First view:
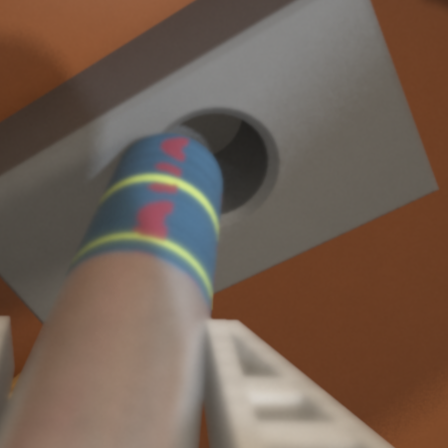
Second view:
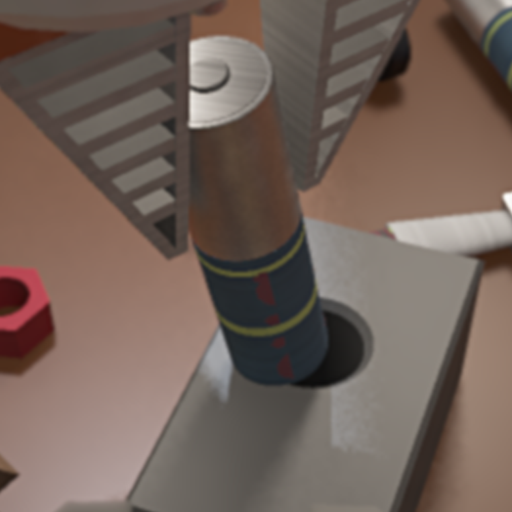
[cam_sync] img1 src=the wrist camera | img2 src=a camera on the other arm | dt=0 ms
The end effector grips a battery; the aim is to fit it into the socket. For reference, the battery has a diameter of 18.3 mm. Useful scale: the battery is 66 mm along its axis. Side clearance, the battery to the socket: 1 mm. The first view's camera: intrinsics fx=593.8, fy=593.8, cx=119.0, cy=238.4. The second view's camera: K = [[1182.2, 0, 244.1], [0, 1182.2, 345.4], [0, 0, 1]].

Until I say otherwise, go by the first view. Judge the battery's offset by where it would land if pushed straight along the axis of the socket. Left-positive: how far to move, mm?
-7.7 mm
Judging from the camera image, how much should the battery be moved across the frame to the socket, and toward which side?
7.7 mm toward the right
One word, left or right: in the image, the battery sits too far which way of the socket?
left
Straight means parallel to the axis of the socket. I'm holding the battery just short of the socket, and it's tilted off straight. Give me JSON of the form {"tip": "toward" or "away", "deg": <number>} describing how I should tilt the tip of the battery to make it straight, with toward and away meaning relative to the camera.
{"tip": "toward", "deg": 4}
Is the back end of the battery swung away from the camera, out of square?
No
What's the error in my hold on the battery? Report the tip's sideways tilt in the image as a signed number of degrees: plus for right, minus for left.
10°
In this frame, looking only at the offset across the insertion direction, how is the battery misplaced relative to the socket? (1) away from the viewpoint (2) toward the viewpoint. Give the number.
2
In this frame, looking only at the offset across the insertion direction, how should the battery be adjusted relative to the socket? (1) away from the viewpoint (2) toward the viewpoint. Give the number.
1
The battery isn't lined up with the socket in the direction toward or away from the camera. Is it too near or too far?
Too near
